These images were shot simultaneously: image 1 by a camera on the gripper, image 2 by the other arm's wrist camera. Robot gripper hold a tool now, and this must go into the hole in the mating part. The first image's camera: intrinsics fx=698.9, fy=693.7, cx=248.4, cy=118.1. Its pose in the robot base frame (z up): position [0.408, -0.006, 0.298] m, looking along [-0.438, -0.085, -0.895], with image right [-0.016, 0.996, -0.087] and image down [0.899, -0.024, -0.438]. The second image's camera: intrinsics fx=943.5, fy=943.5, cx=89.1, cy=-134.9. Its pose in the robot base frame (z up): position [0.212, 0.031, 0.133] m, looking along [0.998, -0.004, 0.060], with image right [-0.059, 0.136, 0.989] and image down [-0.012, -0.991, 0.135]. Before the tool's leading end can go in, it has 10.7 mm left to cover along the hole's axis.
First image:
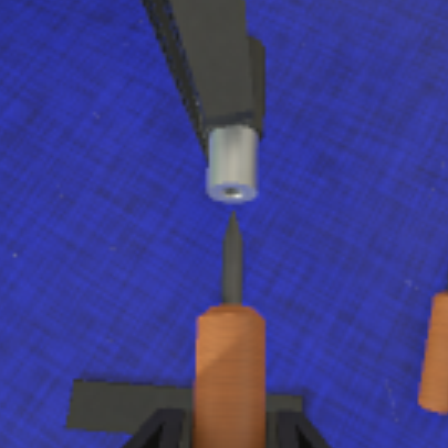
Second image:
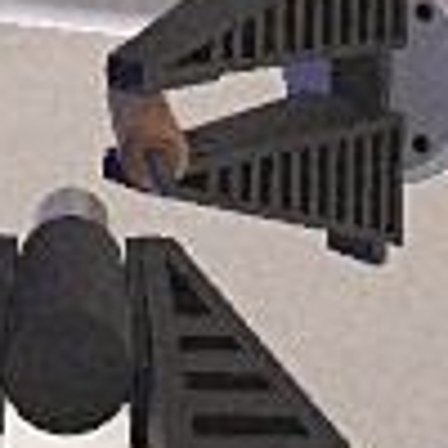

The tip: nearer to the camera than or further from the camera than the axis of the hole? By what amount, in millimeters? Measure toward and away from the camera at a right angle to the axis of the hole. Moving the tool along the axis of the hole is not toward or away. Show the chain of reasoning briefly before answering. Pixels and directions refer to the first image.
The first image: tip at [233, 211], hole at [232, 193]
The second image: tip at [169, 198], hole at [71, 225]
Let g be the gap along the axis, d the offset away from the first image's camera, and s the offset to the right in the first image
s ≈ 0.4 mm
In the first image it looks 3.8 mm out along the axis: 0.92 g + 0.38 d = 3.8
In the second image it looks 15.8 mm across the axis (right is positive): -1.0 d - 0.01 s = 15.8
Solving: g = 10.7 mm, d = -15.8 mm
So: Nearer, 15.8 mm
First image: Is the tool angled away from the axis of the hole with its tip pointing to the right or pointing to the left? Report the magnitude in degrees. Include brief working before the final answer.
Tip at [233, 211]
30 mm back along its center line: [230, 365]
If it were straight, that would be at [228, 364]
The difference has a component of 2.2 px to the right
At about 5.45 px/mm, that's 2.2 / 5.45 = 0.4 mm
Its rear end leans asin(0.4 / 30) = 1° that way, so its tip points to the left
So: Left, 1°
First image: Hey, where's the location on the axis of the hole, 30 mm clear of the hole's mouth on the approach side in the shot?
[227, 324]
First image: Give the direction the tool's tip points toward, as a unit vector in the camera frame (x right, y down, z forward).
[0.01, -0.89, 0.45]
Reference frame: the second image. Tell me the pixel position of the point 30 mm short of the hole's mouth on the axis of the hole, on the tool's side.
[72, 161]
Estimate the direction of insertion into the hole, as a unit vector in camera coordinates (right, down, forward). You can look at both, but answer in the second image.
[0.01, 0.01, -1.00]
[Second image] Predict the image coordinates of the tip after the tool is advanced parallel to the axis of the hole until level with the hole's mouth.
[176, 223]
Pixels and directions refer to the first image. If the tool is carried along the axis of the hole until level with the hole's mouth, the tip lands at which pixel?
[235, 164]
